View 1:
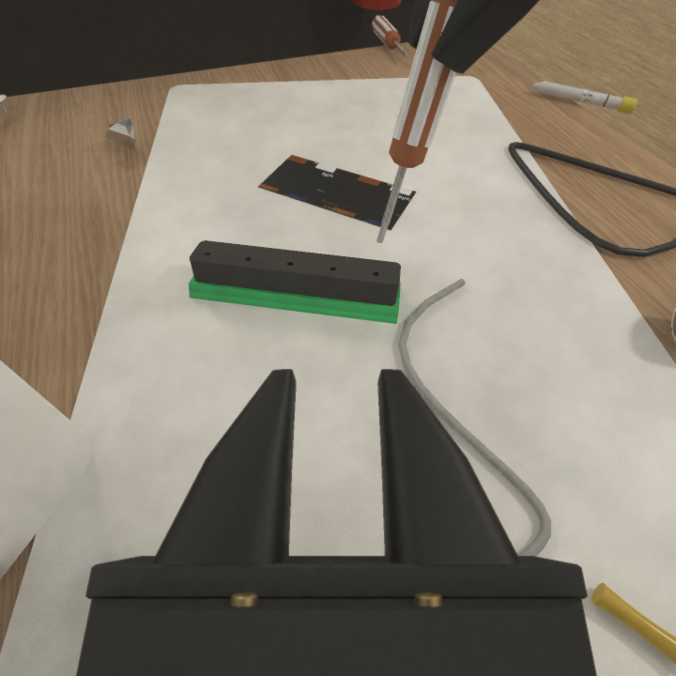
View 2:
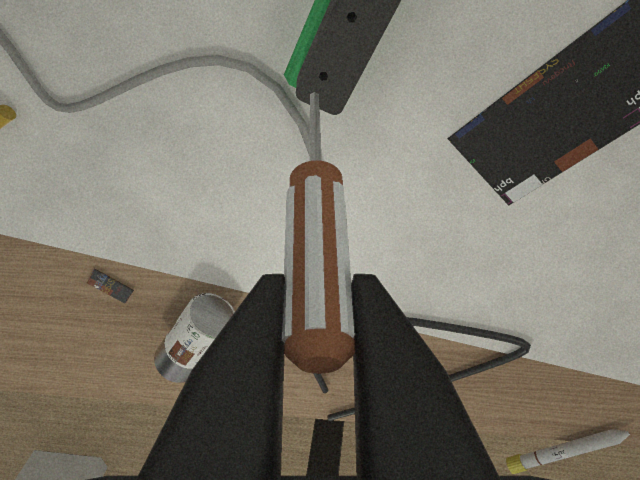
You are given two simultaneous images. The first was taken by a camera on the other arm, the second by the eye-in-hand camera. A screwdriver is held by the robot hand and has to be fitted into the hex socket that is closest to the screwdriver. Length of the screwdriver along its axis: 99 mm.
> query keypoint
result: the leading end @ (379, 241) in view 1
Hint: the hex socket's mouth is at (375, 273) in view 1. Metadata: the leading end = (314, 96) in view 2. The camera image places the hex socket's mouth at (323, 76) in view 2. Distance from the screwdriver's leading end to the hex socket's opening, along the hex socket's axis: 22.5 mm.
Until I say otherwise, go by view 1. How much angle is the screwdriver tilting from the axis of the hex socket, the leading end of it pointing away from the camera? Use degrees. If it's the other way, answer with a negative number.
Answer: -6
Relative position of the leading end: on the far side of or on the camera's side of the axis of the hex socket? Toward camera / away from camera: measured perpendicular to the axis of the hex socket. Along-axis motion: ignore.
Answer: camera's side
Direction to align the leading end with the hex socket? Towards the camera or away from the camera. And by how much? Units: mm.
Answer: away, 3.8 mm
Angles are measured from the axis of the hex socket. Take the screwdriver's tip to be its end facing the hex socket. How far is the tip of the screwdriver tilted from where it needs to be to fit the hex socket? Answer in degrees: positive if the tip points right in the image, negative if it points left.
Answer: -10°
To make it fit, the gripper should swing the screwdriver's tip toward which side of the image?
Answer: Right
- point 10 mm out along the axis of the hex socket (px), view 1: (377, 258)
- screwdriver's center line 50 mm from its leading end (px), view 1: (412, 136)
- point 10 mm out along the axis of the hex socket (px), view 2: (323, 86)
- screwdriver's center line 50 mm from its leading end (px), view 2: (316, 200)
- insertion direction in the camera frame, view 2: [0.00, -0.66, 0.75]
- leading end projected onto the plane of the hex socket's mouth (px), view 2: (314, 71)
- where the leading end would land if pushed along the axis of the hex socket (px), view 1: (375, 278)
